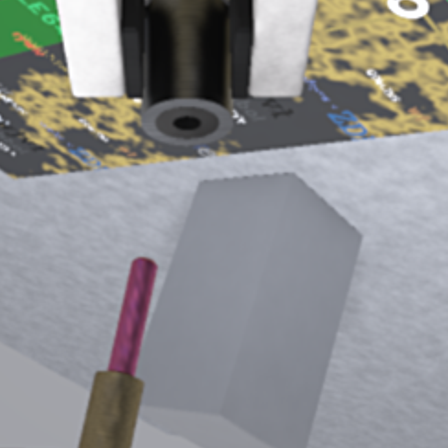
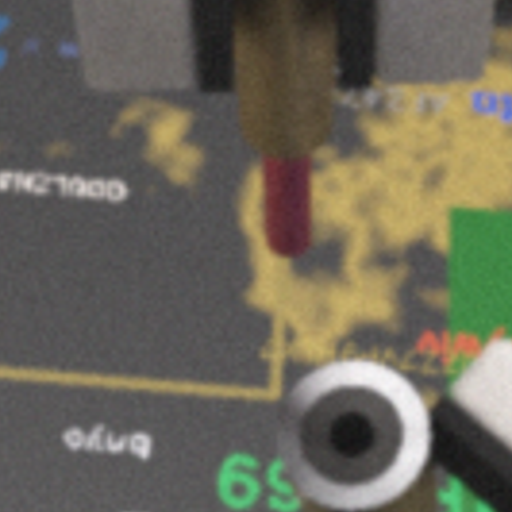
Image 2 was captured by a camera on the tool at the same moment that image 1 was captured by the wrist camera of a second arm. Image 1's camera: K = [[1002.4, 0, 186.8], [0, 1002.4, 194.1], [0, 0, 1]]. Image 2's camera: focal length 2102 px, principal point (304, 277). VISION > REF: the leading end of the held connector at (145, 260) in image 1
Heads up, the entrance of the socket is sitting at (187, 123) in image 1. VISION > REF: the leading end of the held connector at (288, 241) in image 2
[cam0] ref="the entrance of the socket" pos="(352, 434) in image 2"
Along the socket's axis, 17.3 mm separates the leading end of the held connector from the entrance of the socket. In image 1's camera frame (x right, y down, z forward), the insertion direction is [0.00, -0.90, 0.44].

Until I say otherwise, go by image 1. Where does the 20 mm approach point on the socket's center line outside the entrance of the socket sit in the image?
(186, 249)
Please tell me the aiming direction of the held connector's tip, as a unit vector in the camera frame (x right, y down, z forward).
[0.19, -0.90, 0.40]
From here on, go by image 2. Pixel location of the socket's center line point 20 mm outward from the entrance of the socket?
(331, 365)
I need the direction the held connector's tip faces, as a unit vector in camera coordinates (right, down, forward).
[0.00, 0.50, 0.87]
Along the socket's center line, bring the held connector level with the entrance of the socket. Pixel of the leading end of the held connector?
(309, 310)
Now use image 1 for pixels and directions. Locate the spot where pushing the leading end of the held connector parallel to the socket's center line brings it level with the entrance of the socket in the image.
(147, 158)
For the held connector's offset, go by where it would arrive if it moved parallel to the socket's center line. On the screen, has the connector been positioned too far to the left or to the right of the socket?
It has been positioned too far to the left.
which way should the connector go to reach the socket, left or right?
right
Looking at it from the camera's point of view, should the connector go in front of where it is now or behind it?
front
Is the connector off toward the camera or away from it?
away
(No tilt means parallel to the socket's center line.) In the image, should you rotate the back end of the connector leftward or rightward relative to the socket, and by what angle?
Rightward, 11°
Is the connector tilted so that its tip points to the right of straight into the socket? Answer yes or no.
yes
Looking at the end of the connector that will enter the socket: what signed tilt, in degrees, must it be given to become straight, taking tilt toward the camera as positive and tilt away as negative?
-2°
